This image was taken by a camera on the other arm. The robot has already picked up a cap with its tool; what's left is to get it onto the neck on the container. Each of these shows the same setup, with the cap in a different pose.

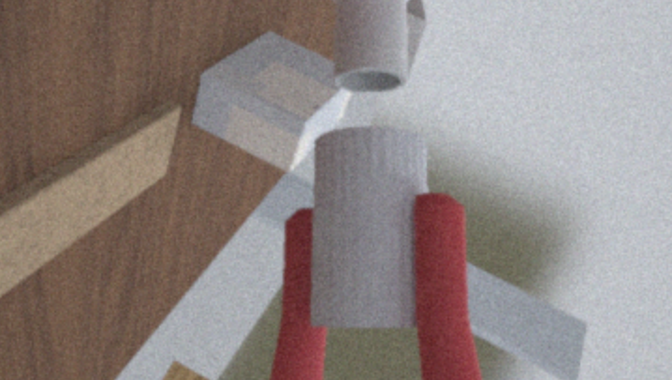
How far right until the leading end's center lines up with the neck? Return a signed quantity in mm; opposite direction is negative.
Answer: 0.0
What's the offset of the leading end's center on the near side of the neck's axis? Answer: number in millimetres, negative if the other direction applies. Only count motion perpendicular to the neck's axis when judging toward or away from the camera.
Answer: 0.0
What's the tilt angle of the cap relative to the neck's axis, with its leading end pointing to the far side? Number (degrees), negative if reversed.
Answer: 0
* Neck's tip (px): [370, 82]
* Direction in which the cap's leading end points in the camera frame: [0.00, -0.96, 0.28]

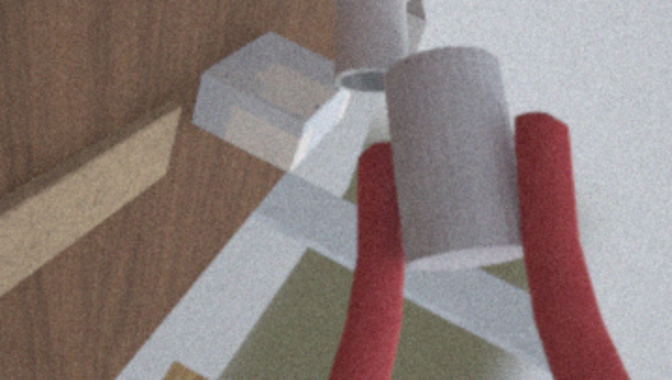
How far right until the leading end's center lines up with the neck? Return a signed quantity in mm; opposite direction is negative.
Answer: -11.8
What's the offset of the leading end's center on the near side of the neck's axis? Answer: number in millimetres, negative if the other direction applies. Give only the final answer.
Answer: +7.6
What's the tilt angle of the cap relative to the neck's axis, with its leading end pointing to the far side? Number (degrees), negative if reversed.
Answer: +4
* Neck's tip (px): [370, 82]
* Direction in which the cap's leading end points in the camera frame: [-0.11, -0.93, 0.35]

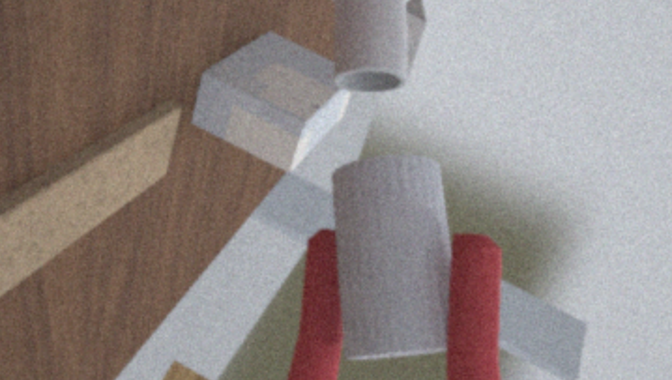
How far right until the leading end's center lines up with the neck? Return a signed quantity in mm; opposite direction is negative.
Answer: -2.5
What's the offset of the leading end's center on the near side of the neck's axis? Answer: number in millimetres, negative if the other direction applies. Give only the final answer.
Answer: -4.2
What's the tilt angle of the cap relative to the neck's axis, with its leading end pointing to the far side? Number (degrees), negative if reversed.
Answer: +4
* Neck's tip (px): [370, 82]
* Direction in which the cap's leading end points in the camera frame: [-0.09, -0.93, 0.35]

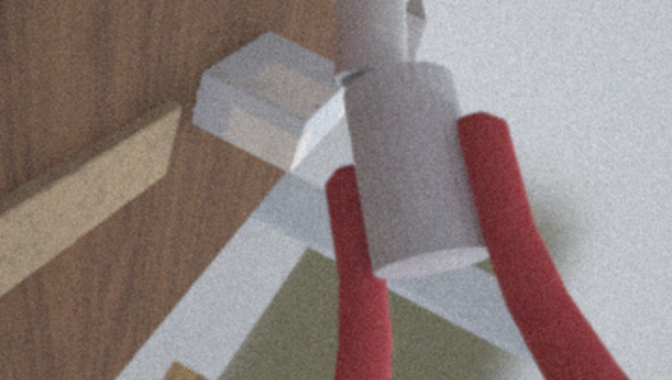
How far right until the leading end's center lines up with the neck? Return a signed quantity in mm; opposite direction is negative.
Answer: -4.6
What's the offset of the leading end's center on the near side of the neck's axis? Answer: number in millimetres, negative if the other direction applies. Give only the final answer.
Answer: +2.6
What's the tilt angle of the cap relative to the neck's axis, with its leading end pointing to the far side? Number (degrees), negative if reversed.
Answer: +6
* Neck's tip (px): [370, 82]
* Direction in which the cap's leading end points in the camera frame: [-0.17, -0.91, 0.38]

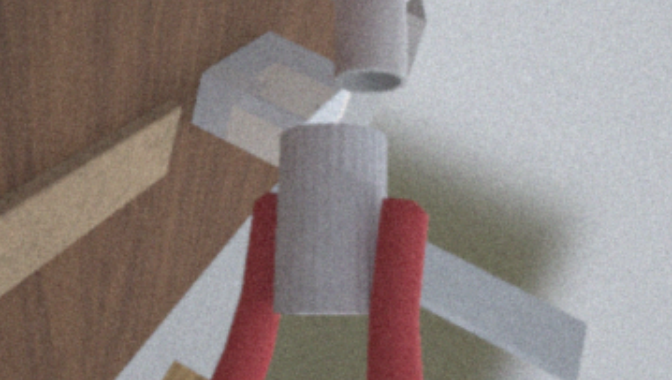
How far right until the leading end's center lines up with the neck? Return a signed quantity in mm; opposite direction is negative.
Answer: +6.4
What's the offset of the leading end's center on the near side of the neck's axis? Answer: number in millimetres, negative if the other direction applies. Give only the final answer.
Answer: -5.1
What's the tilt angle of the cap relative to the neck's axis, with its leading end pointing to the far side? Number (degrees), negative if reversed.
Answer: 0
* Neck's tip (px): [370, 82]
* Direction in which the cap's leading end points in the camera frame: [0.00, -0.96, 0.28]

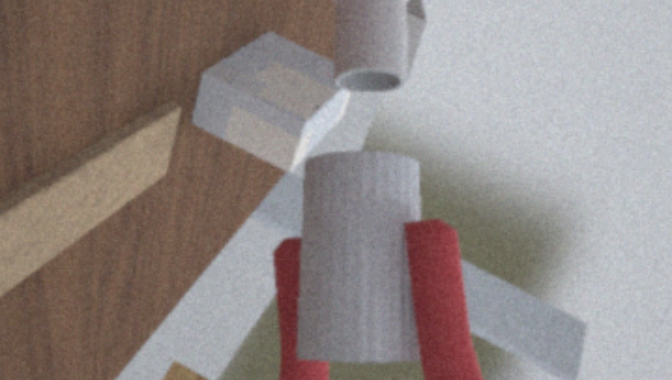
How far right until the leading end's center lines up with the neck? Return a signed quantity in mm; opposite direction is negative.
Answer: +1.4
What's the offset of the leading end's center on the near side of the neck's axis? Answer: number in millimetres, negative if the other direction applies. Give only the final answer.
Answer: +2.6
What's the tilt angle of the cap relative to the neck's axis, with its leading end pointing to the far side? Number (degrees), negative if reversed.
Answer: 0
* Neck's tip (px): [370, 82]
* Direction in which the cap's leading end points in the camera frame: [0.01, -0.96, 0.27]

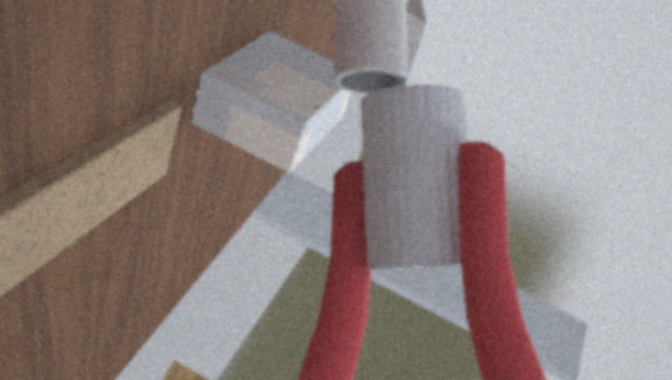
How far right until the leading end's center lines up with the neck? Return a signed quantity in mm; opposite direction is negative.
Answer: -7.4
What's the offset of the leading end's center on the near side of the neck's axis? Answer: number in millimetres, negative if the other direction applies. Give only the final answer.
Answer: -6.3
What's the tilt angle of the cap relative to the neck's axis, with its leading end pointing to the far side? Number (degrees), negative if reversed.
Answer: -4
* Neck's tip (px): [370, 82]
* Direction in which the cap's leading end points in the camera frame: [-0.05, -0.98, 0.21]

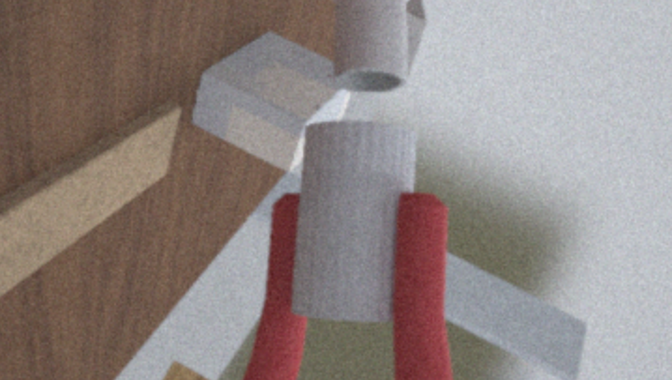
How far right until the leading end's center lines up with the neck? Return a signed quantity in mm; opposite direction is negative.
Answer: +1.7
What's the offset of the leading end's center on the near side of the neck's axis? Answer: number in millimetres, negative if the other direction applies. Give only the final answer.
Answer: +0.6
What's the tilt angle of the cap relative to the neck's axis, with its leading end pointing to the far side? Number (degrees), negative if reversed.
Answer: -6
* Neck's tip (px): [370, 82]
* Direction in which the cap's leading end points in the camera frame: [0.06, -0.98, 0.18]
